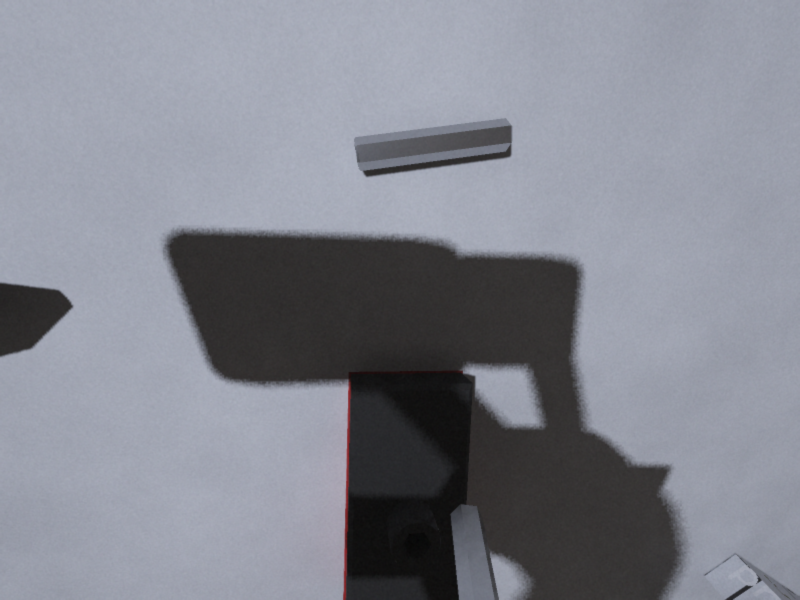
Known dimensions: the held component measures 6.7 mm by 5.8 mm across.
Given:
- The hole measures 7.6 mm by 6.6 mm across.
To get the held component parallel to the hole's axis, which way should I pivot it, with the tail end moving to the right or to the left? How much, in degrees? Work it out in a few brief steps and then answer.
Tip at [466, 514]
10 mm back along its center line: [473, 564]
If it were straight, that would be at [485, 553]
The difference has a component of 14.3 px to the left
At about 5.54 px/mm, that's 14.3 / 5.54 = 2.6 mm
Its tail end leans asin(2.6 / 10) = 15° that way, so its tip points to the right
=> 15 degrees right
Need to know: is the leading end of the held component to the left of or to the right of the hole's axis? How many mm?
13.0 mm right
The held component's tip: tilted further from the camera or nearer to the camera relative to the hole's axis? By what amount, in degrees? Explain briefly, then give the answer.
If it were straight, the held component would be seen about 42° from end-on
It's seen about 50° from end-on
Its tail end leans 50 - 42 = 8° further from the camera, so its tip points nearer to the camera
=> 8 degrees nearer
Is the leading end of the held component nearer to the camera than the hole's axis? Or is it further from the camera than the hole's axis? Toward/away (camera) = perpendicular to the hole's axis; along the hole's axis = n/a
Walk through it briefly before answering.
Tip at [466, 514], hole at [416, 545]
Gap along the axis ≈ 12.2 mm
Pushed straight in, it lands at [449, 478]
Its miss has a component of 48.5 px nearer to the camera
Scale that way ≈ 3.7 px/mm
Offset = 48.5 / 3.7 = 13.1 mm
=> nearer
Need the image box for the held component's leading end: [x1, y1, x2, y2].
[453, 504, 479, 523]
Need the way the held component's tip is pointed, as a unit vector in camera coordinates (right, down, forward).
[0.05, -0.29, 0.96]
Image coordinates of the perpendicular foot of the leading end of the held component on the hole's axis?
[428, 592]
